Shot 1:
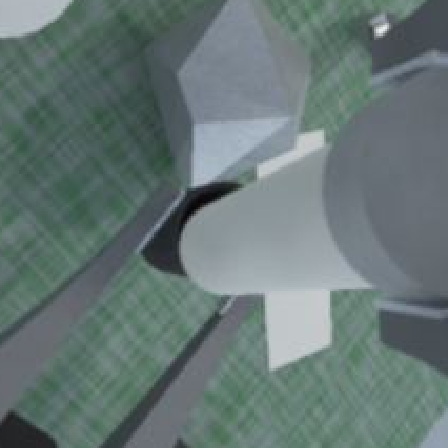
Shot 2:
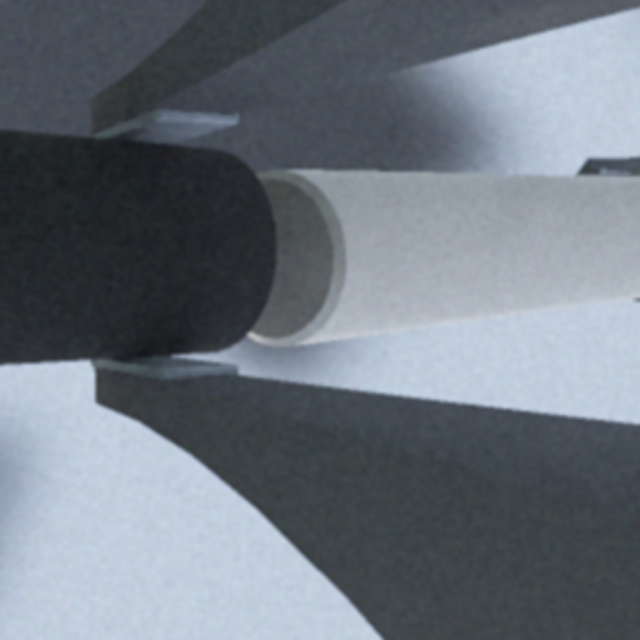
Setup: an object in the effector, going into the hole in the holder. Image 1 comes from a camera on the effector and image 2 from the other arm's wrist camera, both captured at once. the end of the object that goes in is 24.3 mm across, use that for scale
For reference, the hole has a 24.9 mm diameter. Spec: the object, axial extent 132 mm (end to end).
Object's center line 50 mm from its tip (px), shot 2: (474, 246)
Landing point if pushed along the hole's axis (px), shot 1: (219, 248)
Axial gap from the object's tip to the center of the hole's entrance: 8.0 mm
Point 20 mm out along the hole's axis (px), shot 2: (307, 253)
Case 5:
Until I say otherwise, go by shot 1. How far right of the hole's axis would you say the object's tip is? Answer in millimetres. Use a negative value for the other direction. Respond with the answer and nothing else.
-1.7
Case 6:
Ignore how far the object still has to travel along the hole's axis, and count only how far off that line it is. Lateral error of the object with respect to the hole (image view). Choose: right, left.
Left
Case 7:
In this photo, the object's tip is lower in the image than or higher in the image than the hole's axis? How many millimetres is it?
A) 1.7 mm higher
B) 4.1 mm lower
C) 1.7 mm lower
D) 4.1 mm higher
B
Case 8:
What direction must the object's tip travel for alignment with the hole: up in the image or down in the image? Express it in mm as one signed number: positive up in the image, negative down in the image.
4.1
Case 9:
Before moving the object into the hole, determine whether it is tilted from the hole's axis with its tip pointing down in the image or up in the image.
Down
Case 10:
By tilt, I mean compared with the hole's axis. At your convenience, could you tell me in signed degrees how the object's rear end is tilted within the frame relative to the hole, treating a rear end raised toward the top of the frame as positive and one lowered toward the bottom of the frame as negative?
+4°
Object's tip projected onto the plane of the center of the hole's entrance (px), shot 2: (224, 258)
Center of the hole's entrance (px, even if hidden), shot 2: (202, 251)
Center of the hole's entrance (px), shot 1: (225, 233)
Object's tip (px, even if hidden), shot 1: (226, 248)
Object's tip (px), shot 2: (268, 259)
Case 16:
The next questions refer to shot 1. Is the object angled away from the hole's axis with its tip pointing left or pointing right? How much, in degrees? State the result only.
0°
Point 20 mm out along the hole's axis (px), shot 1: (244, 232)
